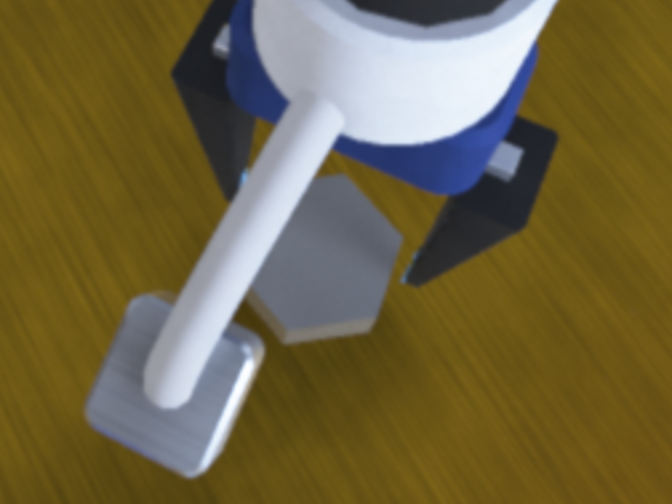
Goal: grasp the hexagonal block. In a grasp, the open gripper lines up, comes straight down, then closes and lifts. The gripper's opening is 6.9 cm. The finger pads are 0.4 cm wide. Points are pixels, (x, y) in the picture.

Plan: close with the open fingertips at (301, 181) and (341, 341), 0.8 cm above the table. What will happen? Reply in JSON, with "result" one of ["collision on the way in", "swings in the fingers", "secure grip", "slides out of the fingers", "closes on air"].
{"result": "secure grip"}
